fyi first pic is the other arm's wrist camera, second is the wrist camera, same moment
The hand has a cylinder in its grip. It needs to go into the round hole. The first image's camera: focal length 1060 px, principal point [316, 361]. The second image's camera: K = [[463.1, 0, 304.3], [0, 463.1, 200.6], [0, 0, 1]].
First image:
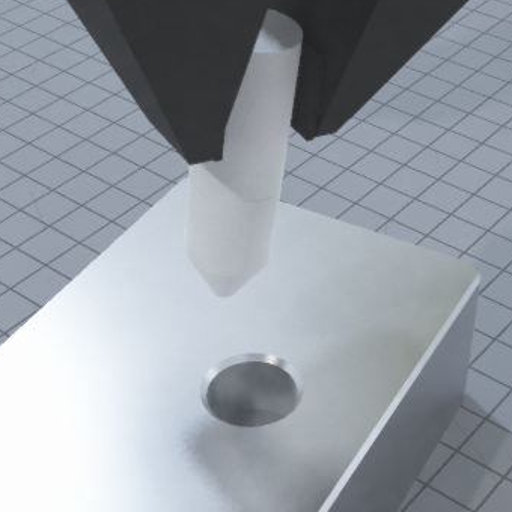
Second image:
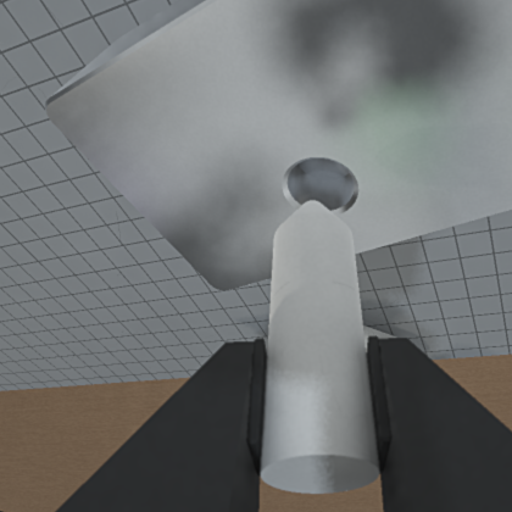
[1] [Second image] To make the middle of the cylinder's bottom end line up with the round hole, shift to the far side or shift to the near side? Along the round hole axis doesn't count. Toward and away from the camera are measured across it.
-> Far side
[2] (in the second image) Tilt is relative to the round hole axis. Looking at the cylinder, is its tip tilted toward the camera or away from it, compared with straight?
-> toward
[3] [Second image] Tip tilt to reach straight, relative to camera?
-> 1.7° away from the camera.
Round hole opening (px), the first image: [251, 388]
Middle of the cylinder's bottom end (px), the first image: [223, 289]
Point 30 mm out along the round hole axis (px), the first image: [244, 278]
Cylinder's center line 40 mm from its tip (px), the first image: [242, 113]
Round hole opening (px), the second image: [320, 188]
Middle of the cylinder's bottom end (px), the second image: [312, 208]
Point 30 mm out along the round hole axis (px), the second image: [306, 269]
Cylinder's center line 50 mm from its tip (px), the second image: [318, 432]
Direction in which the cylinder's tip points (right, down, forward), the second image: [-0.01, -0.68, 0.73]
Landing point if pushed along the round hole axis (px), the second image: [321, 159]
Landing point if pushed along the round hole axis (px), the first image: [229, 360]
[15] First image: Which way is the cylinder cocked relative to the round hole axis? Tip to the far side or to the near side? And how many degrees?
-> Near side, 1.1°
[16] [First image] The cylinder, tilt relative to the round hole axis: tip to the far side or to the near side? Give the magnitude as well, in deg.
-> Near side, 1.1°
